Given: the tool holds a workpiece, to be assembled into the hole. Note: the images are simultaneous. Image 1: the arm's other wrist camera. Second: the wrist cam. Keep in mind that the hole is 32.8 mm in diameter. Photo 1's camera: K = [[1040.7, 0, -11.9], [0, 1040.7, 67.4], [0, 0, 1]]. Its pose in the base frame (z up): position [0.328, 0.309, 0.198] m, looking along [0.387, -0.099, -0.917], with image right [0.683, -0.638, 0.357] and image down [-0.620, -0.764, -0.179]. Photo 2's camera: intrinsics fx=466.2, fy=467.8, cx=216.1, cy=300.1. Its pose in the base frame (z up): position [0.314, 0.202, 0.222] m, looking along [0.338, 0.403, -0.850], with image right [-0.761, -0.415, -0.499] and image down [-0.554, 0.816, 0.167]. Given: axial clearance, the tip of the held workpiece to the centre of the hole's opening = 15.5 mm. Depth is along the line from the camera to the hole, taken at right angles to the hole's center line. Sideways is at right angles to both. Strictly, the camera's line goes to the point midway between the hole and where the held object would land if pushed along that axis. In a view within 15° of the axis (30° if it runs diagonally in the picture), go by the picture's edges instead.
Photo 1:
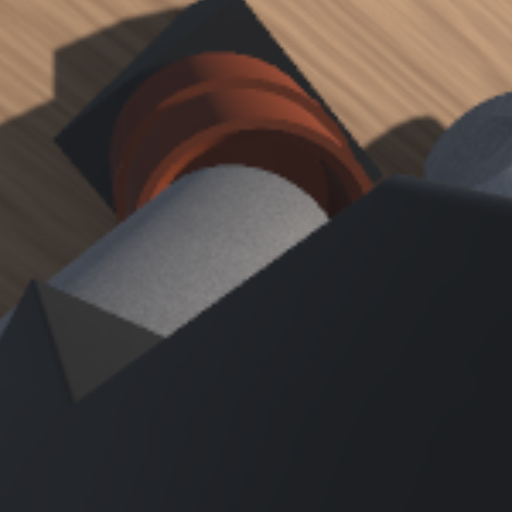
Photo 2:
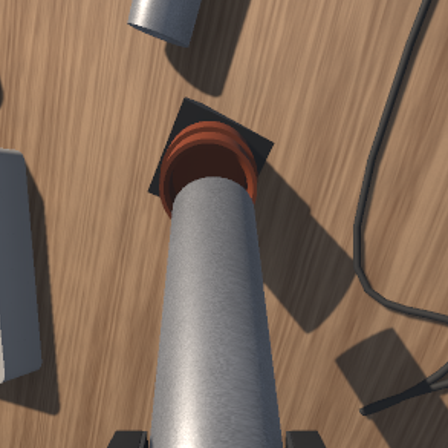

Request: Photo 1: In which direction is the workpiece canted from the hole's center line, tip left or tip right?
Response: right

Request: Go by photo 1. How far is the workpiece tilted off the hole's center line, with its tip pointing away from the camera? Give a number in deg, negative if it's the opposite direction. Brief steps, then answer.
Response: Tip at (235, 270)
10 mm back along its center line: (225, 287)
If it were straight, that would be at (246, 298)
The difference has a component of 16.2 px closer to the camera
At about 6.8 px/mm, that's 16.2 / 6.8 = 2.4 mm
Its tail end leans asin(2.4 / 10) = 14° that way, so its tip points farther from the camera
Final answer: 14

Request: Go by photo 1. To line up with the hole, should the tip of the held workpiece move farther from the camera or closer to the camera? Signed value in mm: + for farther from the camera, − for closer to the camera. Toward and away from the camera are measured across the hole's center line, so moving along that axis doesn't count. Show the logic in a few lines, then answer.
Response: Photo 1: tip at (235, 270), hole at (256, 237)
Photo 2: tip at (213, 213), hole at (208, 190)
Let g be the gap along the axis, d the offset away from photo 1's camera, and s the offset to the right in photo 1
s ≈ -5.1 mm
In photo 1 it looks 3.1 mm out along the axis: 0.38 g + 0.92 d + 0.03 s = 3.1
In photo 2 it looks 8.6 mm out along the axis: 0.23 g - 0.8 d - 0.56 s = 8.6
Solving: g = 15.3 mm, d = -2.8 mm
Final answer: 2.8

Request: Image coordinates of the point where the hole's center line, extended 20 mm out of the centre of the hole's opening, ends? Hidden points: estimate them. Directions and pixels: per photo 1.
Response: (280, 286)

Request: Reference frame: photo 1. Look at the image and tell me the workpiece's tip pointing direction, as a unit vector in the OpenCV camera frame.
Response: [0.36, -0.05, 0.93]

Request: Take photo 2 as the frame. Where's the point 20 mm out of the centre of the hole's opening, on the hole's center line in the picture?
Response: (207, 202)

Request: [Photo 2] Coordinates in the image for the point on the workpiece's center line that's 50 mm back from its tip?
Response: (214, 306)

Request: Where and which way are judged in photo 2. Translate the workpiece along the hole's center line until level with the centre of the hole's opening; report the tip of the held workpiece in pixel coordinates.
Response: (213, 203)

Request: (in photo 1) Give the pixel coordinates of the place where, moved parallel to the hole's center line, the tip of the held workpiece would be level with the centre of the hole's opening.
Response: (220, 234)

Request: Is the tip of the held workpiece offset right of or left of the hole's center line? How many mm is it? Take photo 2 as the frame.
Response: right, 2.2 mm

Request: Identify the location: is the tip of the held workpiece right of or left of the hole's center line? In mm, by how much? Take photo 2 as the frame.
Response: right, 2.2 mm
